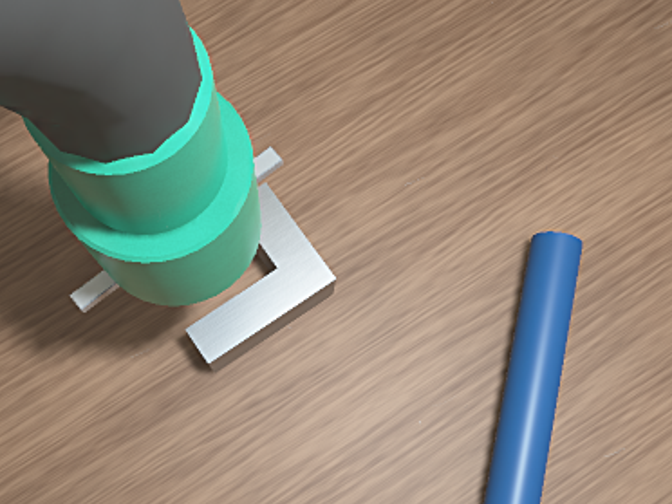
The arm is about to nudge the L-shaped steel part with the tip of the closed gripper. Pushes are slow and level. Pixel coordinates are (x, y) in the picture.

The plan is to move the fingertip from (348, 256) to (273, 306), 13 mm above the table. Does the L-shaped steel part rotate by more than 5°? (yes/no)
yes
